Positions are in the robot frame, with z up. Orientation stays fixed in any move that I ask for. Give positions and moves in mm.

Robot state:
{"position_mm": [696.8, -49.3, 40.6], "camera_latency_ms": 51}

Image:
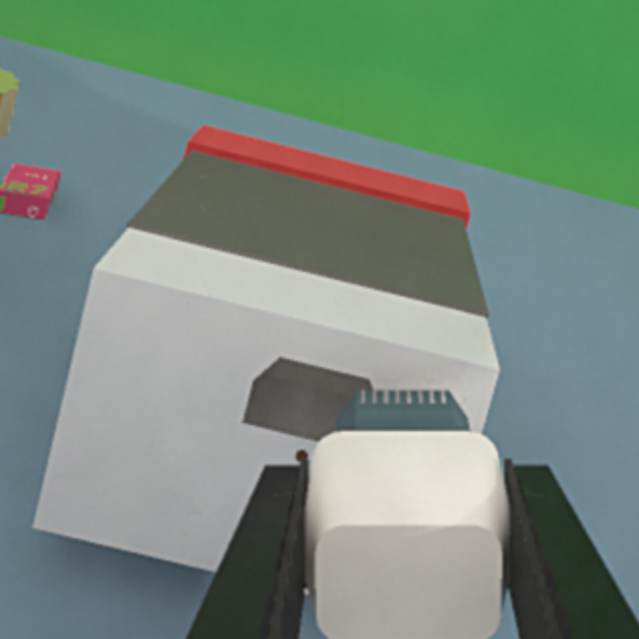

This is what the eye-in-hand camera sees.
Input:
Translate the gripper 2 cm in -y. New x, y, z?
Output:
[696.8, -69.3, 40.6]
